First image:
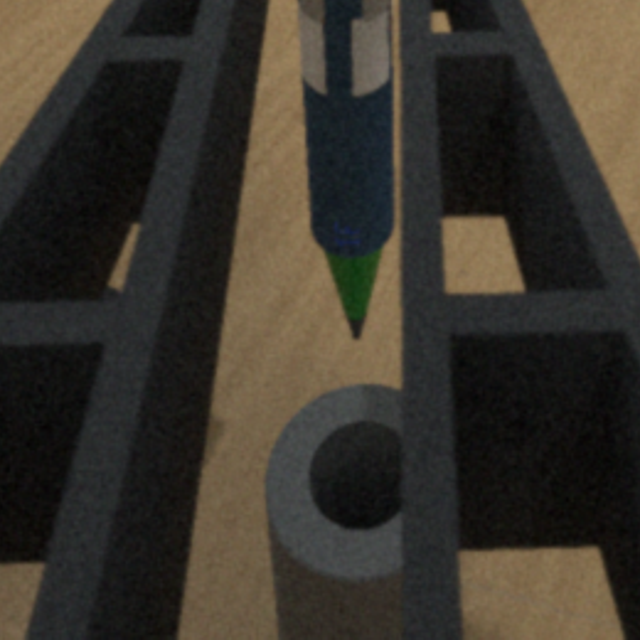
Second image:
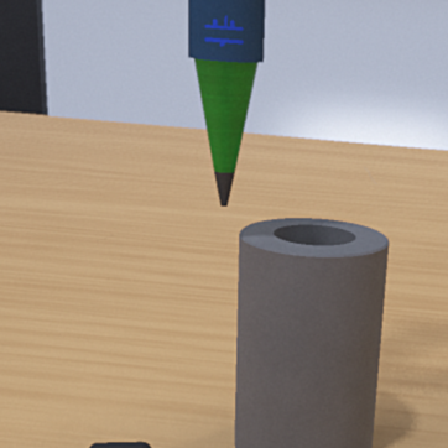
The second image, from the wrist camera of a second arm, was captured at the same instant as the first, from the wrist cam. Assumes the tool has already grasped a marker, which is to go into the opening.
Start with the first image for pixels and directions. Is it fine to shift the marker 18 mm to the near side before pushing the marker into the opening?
Yes. It's already straight, so go ahead.
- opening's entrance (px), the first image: [362, 473]
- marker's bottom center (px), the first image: [356, 336]
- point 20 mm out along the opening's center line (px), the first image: [359, 385]
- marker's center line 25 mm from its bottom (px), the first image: [352, 226]
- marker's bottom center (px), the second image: [224, 205]
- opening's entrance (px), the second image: [314, 234]
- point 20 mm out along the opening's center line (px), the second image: [320, 130]
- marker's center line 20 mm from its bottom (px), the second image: [225, 93]
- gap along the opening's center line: 6 mm
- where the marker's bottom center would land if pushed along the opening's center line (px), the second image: [223, 238]
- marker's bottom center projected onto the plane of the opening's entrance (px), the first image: [357, 362]
